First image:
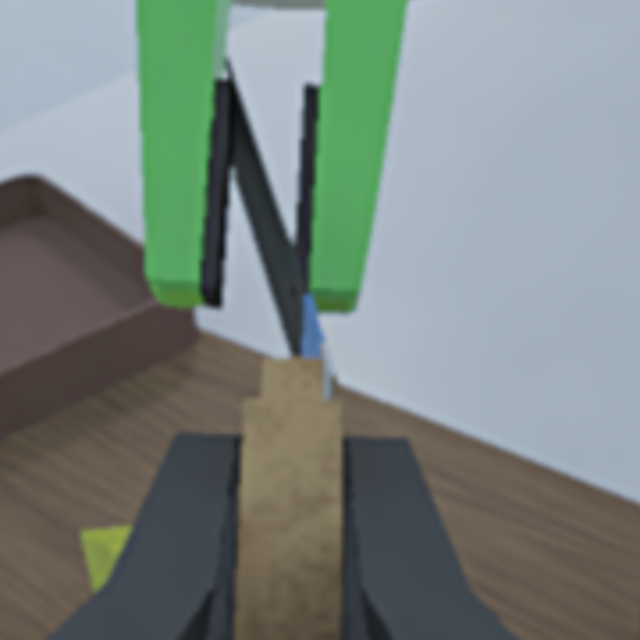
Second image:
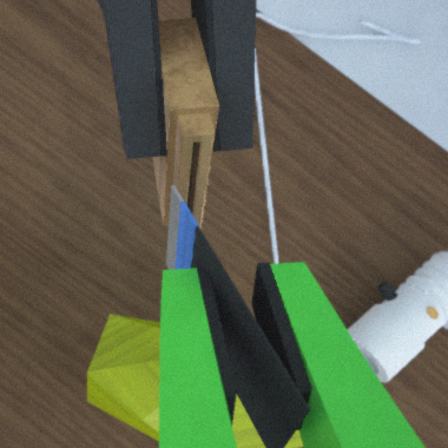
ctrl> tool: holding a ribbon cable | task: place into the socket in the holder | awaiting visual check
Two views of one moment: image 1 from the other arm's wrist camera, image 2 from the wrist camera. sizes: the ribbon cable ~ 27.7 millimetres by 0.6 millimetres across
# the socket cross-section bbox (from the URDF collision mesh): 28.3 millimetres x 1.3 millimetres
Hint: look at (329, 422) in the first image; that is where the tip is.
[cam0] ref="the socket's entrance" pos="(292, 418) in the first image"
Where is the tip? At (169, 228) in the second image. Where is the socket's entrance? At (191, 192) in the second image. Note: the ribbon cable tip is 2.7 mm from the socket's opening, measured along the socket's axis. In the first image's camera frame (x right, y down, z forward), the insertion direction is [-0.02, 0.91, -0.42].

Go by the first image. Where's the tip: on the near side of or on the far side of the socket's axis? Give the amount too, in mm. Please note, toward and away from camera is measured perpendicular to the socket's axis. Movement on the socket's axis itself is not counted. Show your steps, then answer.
The first image: tip at (329, 422), socket at (292, 418)
The second image: tip at (169, 228), socket at (191, 192)
Let g be the gap along the axis, d the offset away from the first image's camera, and s the offset to the right in the first image
s ≈ 4.2 mm
In the first image it looks -0.3 mm out along the axis: 0.93 g - 0.36 d + 0.01 s = -0.3
In the second image it looks 6.3 mm out along the axis: 0.8 g + 0.59 d - 0.12 s = 6.3
Solving: g = 2.7 mm, d = 7.9 mm
Answer: 7.9 mm to the far side

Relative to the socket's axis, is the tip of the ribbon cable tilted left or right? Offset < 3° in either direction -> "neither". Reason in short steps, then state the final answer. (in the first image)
Tip at (329, 422)
30 mm back along its center line: (260, 212)
If it were straight, that would be at (330, 205)
The difference has a component of 69.7 px left
At about 7.74 px/mm, that's 69.7 / 7.74 = 9.0 mm
Its rear end leans asin(9.0 / 30) = 17° that way, so its tip points right
Answer: Right

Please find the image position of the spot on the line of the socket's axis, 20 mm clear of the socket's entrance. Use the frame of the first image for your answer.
(295, 260)

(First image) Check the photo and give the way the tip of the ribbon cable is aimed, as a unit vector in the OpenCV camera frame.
[0.28, 0.87, -0.40]

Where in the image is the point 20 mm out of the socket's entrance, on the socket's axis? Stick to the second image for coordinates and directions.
(210, 281)

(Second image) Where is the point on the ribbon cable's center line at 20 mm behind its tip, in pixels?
(216, 310)

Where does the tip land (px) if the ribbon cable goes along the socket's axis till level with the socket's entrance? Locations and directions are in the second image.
(168, 217)

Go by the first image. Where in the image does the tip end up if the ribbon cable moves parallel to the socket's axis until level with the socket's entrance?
(329, 443)

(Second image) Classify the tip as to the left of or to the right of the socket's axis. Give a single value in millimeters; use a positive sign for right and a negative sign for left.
-5.6

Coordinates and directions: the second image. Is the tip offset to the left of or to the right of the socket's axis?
Left
